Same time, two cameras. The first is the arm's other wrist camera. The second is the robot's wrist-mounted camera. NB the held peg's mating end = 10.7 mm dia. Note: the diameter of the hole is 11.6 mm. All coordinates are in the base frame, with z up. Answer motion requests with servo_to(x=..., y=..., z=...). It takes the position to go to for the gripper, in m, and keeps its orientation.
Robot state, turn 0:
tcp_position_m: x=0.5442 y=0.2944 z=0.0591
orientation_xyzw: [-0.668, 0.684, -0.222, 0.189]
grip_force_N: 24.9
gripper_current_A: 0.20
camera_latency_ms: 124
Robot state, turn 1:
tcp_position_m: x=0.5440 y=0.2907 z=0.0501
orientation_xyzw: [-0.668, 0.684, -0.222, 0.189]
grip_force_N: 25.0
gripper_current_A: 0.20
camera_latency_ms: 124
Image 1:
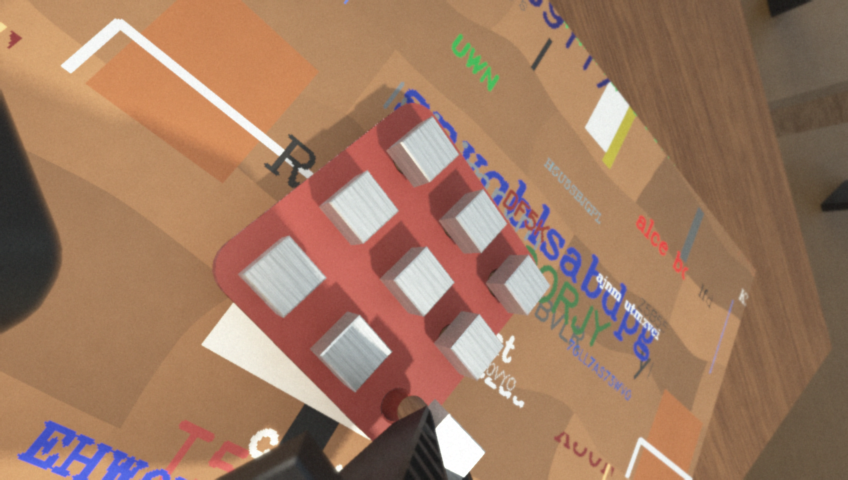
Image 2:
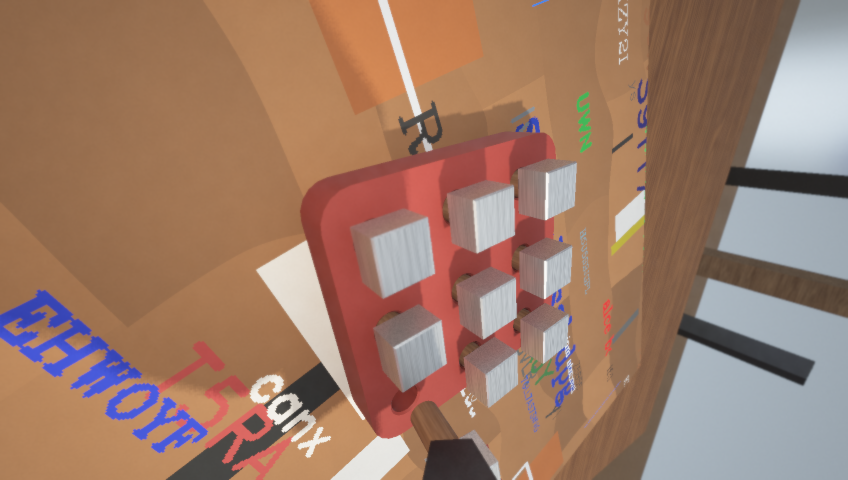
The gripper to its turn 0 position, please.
servo_to(x=0.5442, y=0.2944, z=0.0591)
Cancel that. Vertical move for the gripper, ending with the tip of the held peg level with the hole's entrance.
servo_to(x=0.5440, y=0.2907, z=0.0407)
